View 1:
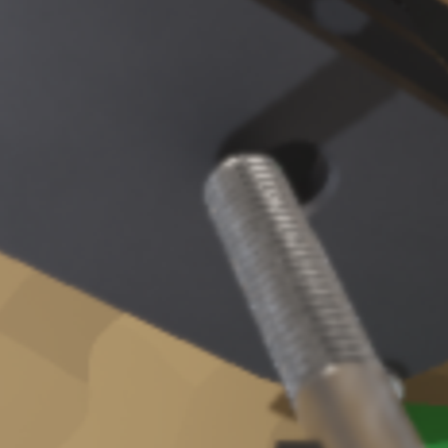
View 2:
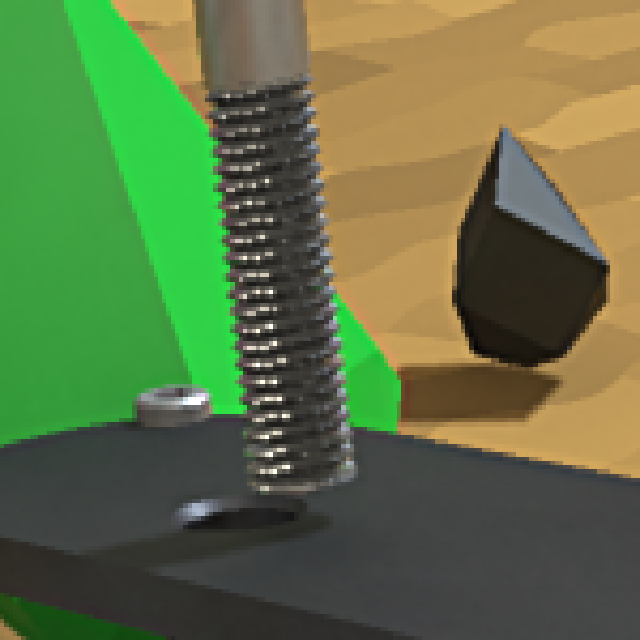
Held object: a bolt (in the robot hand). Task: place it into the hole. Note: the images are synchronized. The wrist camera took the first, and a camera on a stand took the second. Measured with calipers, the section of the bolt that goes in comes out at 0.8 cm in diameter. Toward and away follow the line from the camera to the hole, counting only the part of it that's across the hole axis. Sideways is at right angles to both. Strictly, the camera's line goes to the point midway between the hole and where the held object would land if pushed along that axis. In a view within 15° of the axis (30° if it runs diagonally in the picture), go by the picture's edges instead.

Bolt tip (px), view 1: (242, 185)
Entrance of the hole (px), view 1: (289, 183)
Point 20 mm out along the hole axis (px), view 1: (352, 311)
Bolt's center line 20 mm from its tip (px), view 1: (306, 321)
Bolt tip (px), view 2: (303, 482)
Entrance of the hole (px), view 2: (239, 513)
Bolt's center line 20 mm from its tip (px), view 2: (272, 208)
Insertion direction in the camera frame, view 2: [0.11, 0.97, 0.22]
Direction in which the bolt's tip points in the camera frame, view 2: [0.13, 0.97, 0.19]
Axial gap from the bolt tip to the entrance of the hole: 3 mm
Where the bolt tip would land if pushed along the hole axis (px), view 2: (306, 519)
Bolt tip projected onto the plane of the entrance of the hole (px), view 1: (235, 169)
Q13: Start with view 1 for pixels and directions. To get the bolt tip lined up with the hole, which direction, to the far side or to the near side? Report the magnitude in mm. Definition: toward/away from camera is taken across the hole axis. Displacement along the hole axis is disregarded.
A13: 4 mm to the far side
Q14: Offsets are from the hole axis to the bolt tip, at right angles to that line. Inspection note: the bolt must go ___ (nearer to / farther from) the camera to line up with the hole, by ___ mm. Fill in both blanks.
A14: Farther from, 4 mm
